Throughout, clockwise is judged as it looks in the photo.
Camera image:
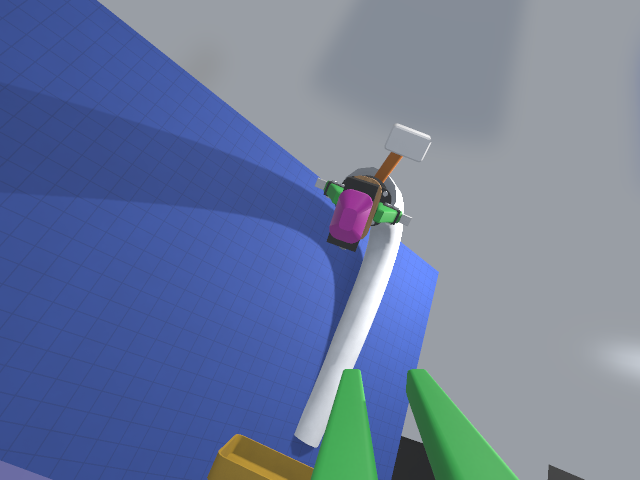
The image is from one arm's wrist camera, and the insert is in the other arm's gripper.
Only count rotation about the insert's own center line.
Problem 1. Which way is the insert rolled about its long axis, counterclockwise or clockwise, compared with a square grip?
Counterclockwise
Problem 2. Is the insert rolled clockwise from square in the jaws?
No
